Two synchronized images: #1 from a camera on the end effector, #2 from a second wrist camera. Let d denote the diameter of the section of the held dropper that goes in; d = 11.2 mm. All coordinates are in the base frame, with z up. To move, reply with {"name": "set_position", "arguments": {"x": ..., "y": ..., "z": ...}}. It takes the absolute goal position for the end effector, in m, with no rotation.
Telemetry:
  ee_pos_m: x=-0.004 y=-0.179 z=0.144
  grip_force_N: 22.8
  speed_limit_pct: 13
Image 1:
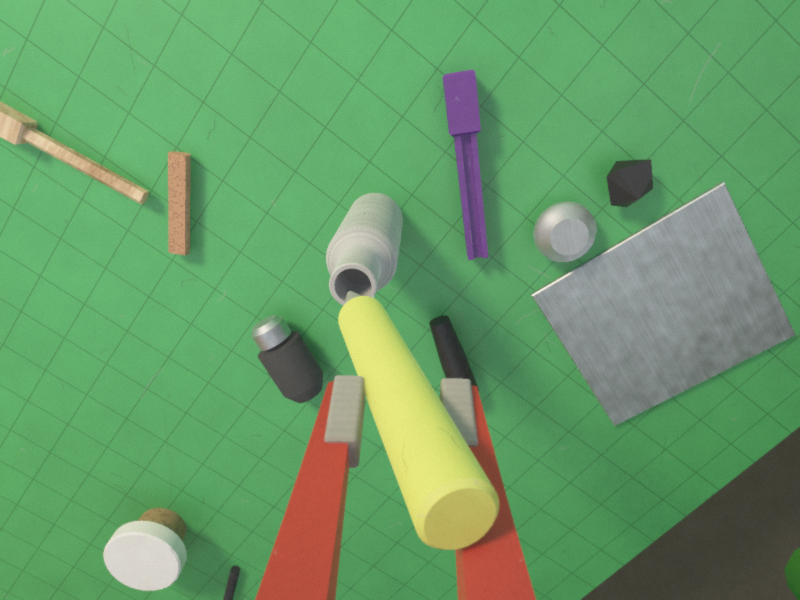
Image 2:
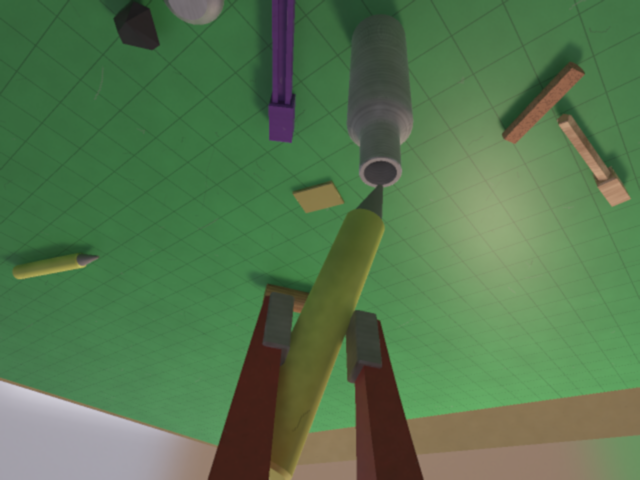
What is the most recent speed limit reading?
13%
